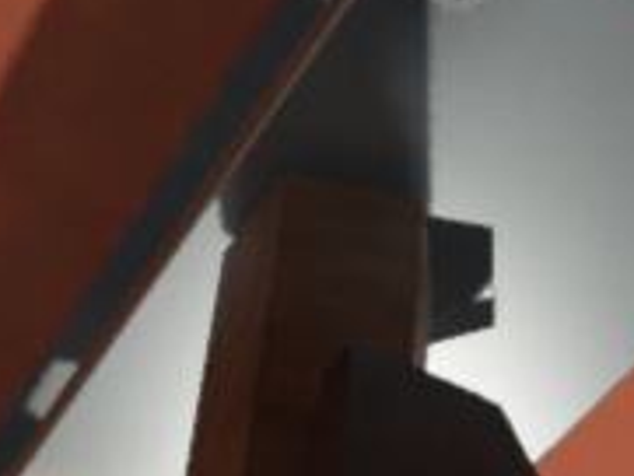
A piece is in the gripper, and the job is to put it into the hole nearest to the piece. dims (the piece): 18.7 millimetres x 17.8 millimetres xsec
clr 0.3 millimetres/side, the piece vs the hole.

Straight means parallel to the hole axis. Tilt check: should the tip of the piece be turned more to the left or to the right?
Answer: left

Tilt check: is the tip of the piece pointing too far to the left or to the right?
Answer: right

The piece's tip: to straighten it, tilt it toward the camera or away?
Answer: Away, by 5.5°.

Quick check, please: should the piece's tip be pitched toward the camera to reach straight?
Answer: No

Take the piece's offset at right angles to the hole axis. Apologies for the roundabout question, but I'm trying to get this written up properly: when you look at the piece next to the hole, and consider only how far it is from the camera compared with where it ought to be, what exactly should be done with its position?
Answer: Move it farther from the camera

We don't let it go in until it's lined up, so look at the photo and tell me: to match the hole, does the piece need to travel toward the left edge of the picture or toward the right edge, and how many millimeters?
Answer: Toward the right edge, 5.7 mm

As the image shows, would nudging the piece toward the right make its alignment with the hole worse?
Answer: No

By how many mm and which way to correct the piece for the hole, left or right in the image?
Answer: 5.7 mm right
